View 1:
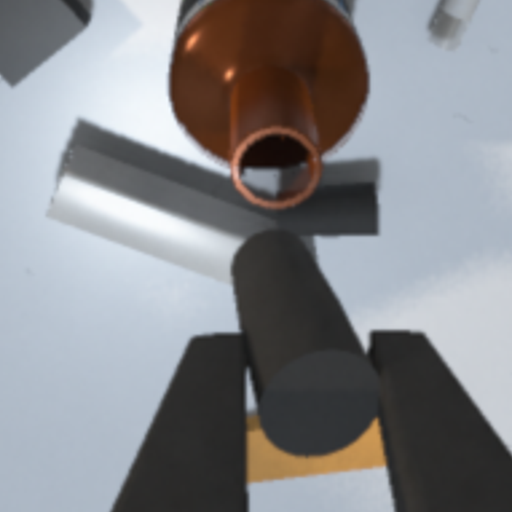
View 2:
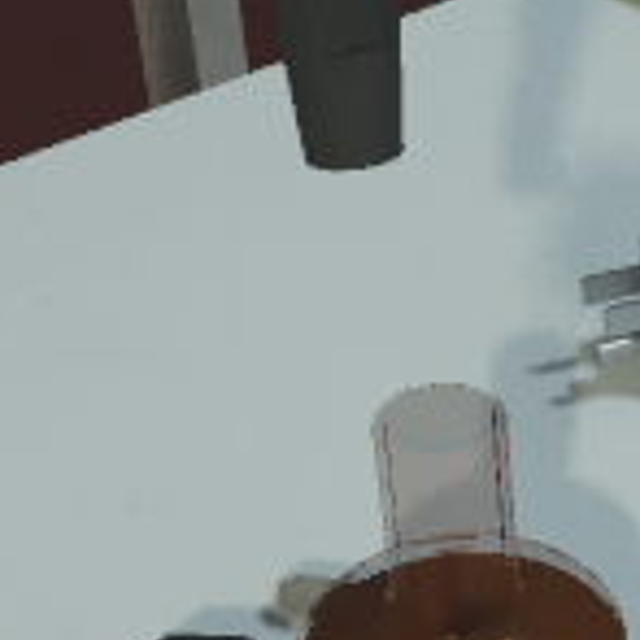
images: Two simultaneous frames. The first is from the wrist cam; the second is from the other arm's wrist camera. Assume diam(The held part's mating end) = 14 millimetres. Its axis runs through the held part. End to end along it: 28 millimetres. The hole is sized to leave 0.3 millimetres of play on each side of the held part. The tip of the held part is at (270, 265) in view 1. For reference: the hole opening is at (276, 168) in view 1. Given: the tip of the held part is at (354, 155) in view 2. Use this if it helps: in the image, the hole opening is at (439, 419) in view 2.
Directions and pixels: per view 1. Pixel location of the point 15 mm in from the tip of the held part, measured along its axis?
(295, 332)

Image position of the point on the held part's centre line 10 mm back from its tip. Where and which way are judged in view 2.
(344, 73)

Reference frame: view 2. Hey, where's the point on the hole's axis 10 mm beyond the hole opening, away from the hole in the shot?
(432, 355)

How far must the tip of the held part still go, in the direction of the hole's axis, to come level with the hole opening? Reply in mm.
40.9 mm

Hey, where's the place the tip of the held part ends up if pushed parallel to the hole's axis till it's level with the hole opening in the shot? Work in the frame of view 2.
(386, 437)

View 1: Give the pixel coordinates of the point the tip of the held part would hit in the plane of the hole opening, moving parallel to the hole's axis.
(262, 134)

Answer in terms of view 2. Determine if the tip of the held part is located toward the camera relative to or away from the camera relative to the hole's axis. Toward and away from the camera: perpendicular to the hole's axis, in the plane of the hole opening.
toward

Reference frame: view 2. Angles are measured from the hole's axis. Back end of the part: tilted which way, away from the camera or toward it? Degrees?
Away from the camera, 10°

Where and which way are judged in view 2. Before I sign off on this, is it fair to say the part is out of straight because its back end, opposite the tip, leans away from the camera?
Yes

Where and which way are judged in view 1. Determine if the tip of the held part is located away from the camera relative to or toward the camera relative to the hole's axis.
toward
